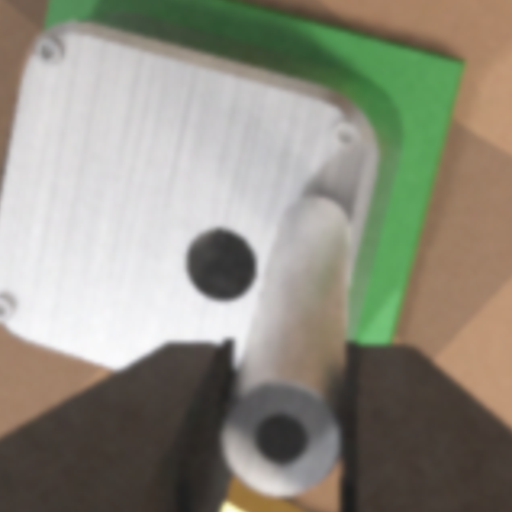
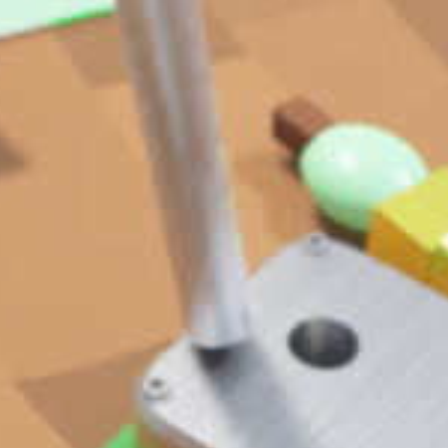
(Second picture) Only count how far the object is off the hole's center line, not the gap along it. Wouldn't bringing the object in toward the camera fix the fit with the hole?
No

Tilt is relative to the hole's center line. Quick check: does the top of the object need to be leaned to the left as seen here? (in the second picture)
No.

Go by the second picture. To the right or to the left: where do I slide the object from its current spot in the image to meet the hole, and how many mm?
To the right, 16.7 mm

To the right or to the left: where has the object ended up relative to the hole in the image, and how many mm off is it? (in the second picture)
To the left, 16.7 mm

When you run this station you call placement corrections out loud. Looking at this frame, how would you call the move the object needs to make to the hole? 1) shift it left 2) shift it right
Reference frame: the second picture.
2

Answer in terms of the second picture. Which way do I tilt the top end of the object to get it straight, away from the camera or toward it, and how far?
Toward the camera, 3 degrees

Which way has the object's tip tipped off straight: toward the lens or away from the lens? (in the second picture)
Toward the lens, by 3°.
